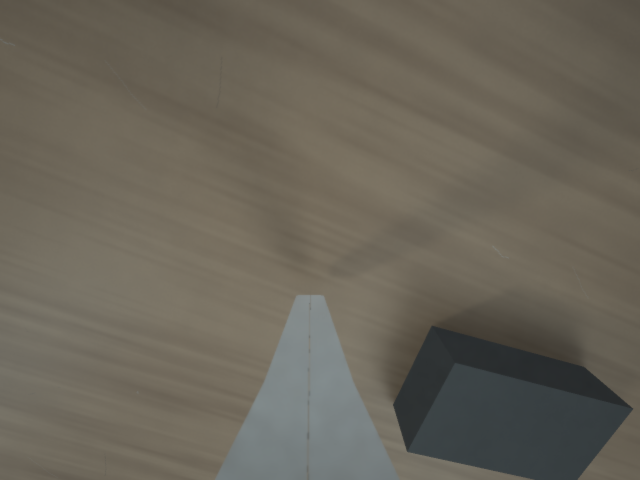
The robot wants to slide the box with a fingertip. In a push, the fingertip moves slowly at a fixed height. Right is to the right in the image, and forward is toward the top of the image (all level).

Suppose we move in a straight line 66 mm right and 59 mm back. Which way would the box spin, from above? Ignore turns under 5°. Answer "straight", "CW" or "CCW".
CCW

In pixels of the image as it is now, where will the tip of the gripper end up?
[464, 419]

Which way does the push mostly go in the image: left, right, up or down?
right

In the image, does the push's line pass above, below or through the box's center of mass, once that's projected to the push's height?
Below it
